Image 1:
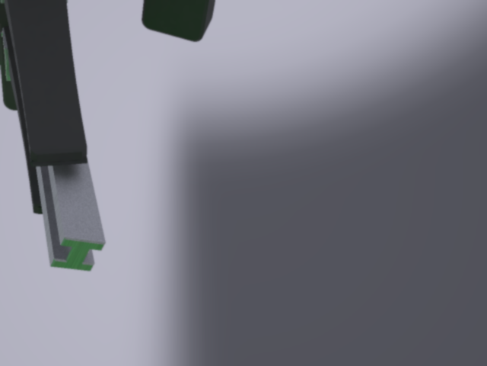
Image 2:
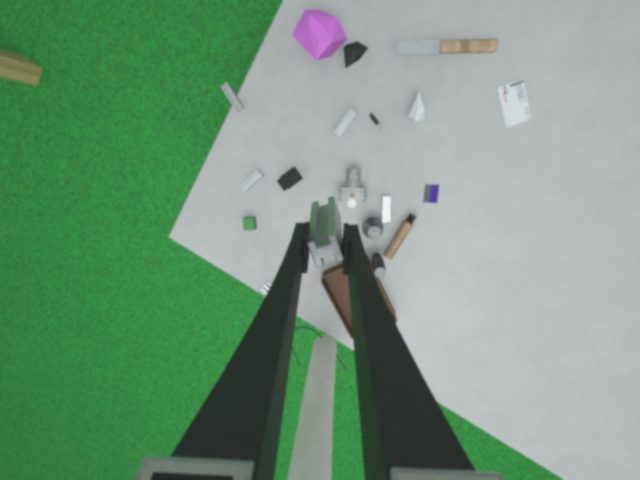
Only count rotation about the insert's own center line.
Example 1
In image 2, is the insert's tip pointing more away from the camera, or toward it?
away

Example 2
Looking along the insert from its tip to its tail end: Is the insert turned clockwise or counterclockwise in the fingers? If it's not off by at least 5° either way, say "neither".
clockwise

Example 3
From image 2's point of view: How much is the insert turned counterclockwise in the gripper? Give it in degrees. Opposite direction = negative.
20

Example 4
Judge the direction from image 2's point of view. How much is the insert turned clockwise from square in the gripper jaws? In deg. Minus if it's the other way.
-20
